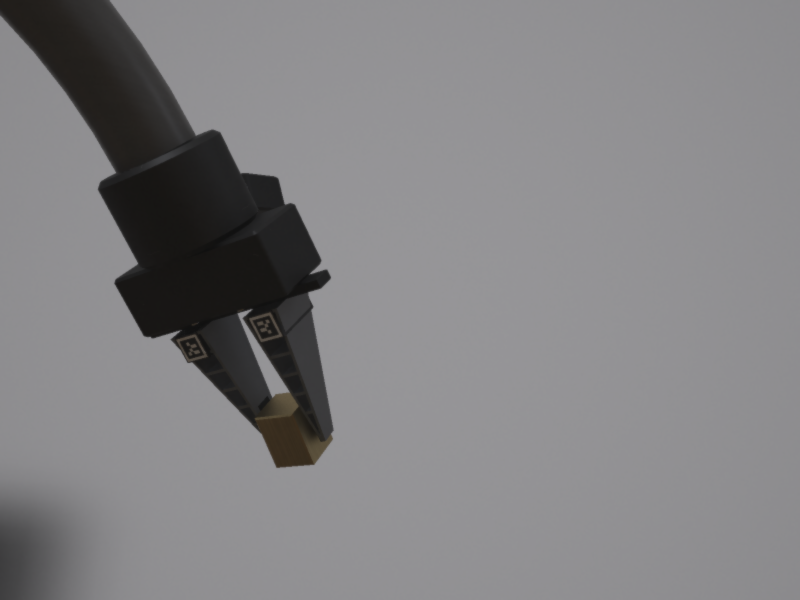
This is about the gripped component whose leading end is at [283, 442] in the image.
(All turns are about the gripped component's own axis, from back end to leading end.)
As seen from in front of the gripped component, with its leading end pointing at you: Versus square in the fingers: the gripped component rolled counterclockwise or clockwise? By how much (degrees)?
5 degrees clockwise

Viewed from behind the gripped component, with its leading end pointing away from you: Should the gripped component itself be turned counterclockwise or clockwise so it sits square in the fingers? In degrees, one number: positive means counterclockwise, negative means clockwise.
-5

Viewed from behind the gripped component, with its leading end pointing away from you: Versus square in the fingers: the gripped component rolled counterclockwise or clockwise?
counterclockwise
